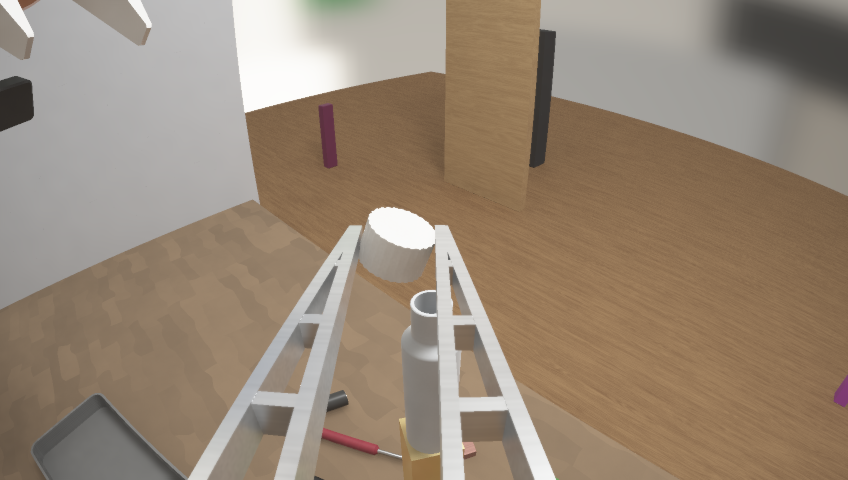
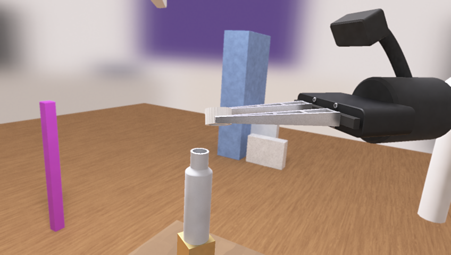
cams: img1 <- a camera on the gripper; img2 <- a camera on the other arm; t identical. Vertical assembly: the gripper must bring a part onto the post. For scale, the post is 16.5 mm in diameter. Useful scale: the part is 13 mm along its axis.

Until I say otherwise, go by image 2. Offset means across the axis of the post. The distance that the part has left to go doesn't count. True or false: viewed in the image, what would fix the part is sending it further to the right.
False
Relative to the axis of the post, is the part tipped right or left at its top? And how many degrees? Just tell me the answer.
3.7° left
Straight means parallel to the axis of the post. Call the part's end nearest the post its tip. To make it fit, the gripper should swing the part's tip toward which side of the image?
Left
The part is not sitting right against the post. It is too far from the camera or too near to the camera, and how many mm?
Too near to the camera, by 10.4 mm.
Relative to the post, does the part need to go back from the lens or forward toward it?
Back from the lens, 10.4 mm.
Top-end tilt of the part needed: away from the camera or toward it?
The top end needs tilting 19.3° toward the camera.
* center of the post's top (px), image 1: (431, 302)
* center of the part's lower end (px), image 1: (390, 260)
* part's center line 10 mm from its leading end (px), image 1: (399, 235)
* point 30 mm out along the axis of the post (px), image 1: (431, 235)
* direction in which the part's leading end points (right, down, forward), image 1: [-0.33, 0.79, 0.51]
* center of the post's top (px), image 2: (199, 150)
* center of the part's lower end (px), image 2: (218, 124)
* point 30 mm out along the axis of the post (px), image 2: (201, 118)
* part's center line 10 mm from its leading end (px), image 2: (218, 113)
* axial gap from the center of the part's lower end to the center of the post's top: 27.9 mm
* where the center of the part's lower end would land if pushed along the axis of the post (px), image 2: (216, 155)
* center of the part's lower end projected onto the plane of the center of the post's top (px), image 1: (394, 323)
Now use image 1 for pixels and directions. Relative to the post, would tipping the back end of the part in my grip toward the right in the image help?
No
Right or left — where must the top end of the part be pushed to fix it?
It must be pushed to the left.
